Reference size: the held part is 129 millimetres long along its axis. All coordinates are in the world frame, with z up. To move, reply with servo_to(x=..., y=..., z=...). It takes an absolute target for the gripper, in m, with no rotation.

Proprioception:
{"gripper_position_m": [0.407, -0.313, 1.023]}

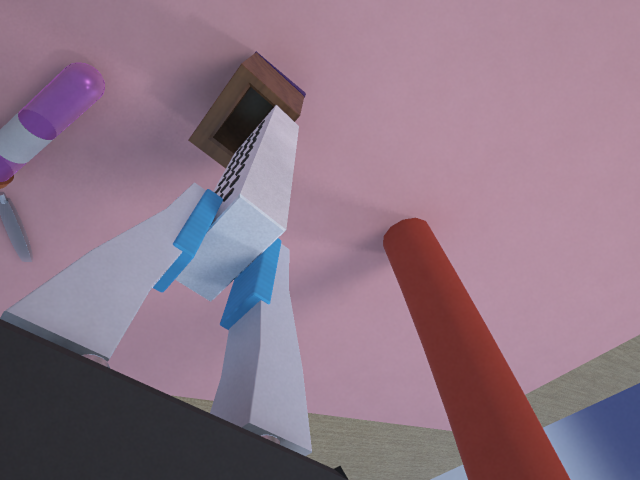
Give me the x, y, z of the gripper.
[0.407, -0.313, 1.023]
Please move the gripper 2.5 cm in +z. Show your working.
Now at [0.407, -0.313, 1.023]
Move by [0.000, 0.000, 0.025]
x: 0.407 + 0.000 = 0.407
y: -0.313 + 0.000 = -0.313
z: 1.023 + 0.025 = 1.048
=> servo_to(x=0.407, y=-0.313, z=1.048)
